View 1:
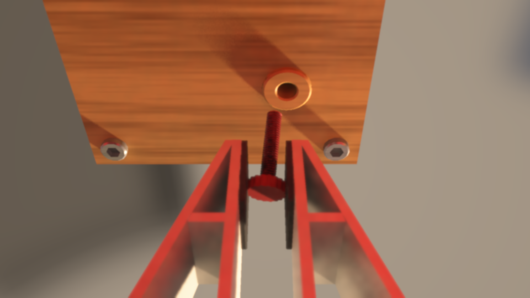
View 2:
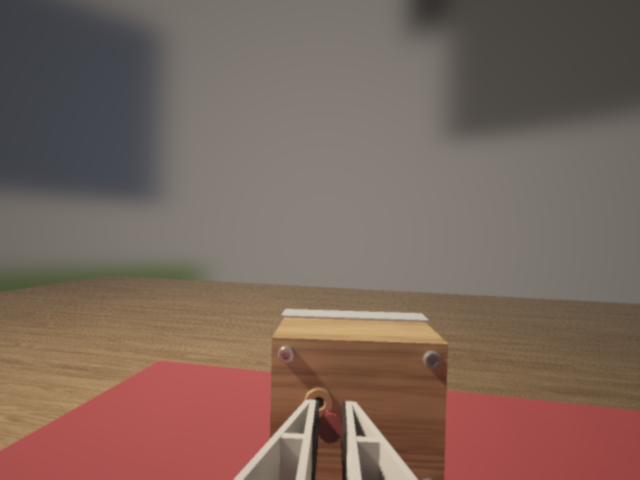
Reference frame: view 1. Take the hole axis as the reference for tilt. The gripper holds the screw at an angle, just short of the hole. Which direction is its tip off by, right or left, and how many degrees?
Right, 6 degrees
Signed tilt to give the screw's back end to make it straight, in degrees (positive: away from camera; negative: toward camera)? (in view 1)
-18°
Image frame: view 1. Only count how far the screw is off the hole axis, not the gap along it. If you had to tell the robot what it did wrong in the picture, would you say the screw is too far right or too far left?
I'd say it's too far left.
